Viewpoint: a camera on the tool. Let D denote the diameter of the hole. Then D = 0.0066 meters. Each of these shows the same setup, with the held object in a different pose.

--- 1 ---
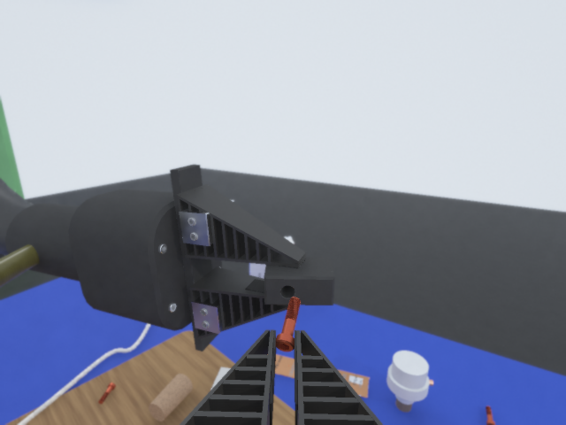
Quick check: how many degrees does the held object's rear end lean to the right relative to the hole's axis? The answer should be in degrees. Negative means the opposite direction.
-11.8
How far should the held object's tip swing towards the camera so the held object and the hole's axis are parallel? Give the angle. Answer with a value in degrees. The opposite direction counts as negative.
-18.5
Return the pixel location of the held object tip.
(295, 300)
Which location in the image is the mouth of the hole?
(287, 292)
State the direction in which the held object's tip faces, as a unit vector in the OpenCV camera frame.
[0.23, -0.59, 0.78]
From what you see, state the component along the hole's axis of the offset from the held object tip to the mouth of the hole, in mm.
9 mm

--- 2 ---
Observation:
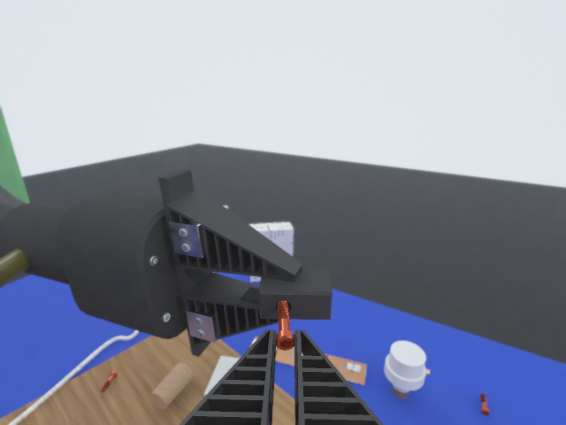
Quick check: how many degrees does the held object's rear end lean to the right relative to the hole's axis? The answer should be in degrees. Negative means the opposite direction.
+4.0
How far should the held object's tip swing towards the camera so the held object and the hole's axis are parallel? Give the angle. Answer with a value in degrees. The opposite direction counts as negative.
-2.0
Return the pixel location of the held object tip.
(282, 304)
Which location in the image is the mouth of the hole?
(283, 307)
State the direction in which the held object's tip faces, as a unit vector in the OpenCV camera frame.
[-0.04, -0.42, 0.91]
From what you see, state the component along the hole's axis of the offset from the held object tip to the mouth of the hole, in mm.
0 mm

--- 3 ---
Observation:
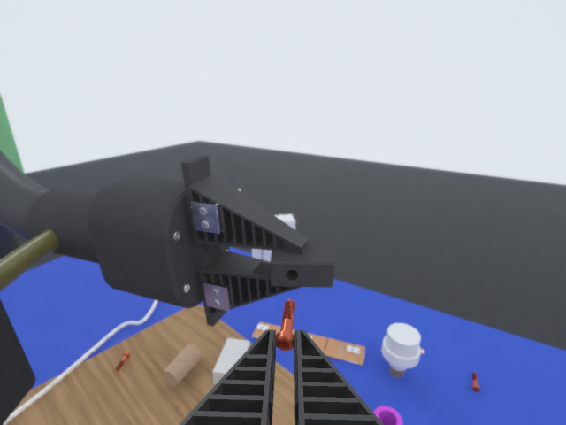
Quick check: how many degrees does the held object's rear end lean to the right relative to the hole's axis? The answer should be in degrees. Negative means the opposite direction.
-5.9
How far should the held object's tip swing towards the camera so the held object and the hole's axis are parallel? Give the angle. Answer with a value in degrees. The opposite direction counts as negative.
-4.4
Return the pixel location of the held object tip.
(290, 303)
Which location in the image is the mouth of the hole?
(291, 275)
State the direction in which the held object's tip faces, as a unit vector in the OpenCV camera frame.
[0.13, -0.46, 0.88]
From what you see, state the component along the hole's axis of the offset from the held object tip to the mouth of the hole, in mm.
24 mm

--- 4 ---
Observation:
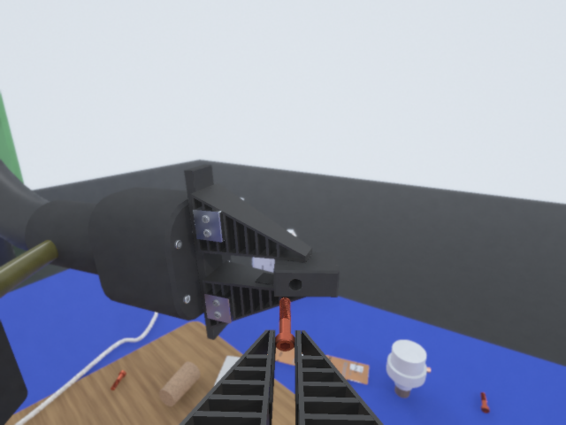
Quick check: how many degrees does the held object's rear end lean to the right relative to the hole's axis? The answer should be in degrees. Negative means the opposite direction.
+1.1
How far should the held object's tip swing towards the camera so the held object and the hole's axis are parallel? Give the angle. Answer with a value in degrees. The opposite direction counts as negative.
-12.5
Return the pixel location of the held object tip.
(284, 301)
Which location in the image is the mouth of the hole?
(295, 285)
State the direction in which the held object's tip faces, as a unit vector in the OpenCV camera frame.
[0.01, -0.53, 0.85]
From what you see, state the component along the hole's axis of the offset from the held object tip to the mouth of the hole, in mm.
19 mm

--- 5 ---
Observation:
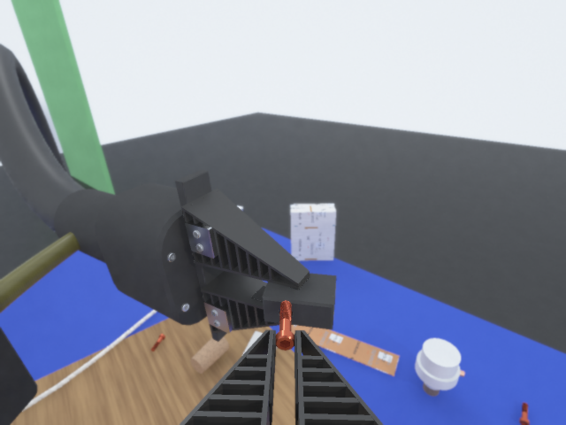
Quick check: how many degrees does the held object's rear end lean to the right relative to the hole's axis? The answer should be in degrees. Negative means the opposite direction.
+9.3
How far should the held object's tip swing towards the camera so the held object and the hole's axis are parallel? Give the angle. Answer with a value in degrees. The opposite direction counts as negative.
+5.4
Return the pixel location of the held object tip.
(285, 304)
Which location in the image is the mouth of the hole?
(285, 313)
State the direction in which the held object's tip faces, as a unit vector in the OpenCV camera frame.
[0.03, -0.42, 0.91]
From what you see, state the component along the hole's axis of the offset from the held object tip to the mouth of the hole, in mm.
1 mm

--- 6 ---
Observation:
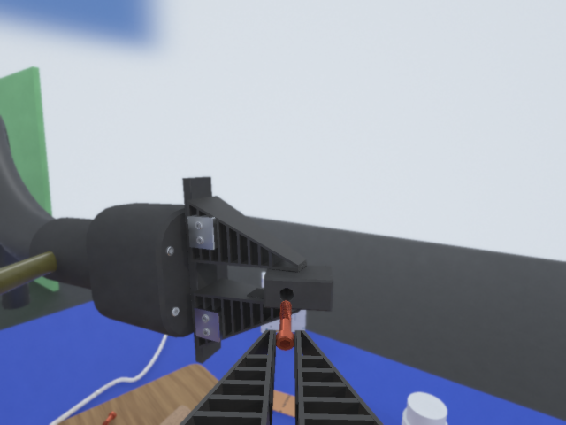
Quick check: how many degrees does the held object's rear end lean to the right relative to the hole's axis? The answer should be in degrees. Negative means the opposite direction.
+6.0
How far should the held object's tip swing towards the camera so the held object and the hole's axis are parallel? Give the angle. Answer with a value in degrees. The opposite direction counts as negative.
-14.2
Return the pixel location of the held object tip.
(285, 304)
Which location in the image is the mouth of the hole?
(286, 295)
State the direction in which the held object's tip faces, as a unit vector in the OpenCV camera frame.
[0.03, -0.42, 0.91]
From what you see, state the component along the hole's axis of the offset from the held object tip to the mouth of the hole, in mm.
8 mm

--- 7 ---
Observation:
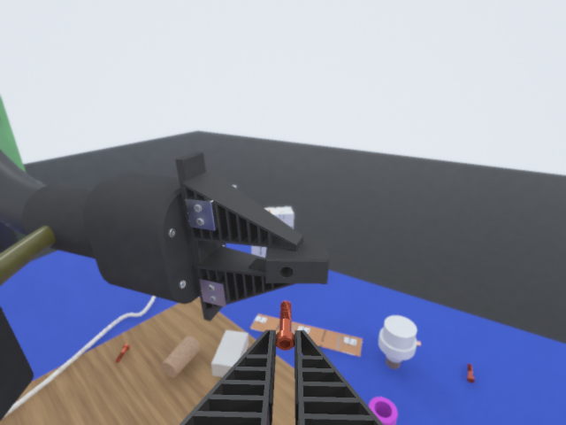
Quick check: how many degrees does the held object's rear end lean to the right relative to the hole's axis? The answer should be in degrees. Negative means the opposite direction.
0.0
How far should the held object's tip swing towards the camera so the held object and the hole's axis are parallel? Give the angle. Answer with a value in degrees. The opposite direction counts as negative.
0.0
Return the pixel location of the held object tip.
(285, 304)
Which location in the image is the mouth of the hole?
(286, 272)
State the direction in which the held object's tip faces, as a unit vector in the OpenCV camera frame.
[0.03, -0.42, 0.91]
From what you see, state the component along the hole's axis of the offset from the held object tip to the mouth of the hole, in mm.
25 mm

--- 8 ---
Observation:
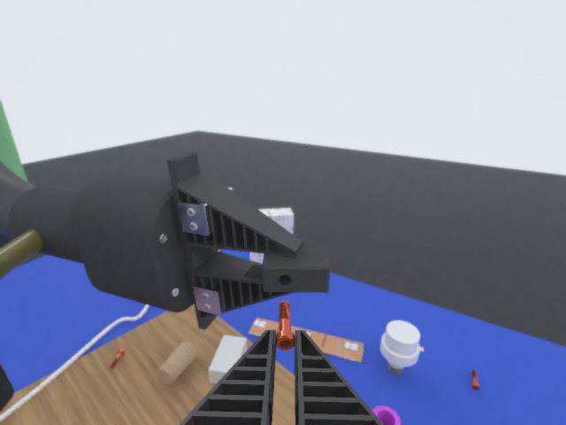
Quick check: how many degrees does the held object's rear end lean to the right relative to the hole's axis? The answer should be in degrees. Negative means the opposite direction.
+2.0
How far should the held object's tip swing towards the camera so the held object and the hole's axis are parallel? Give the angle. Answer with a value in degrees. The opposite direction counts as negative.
+0.4
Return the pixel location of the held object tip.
(284, 304)
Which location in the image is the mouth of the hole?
(285, 281)
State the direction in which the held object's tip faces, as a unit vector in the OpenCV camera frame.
[-0.01, -0.41, 0.91]
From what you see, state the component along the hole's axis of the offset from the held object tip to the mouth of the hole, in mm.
15 mm
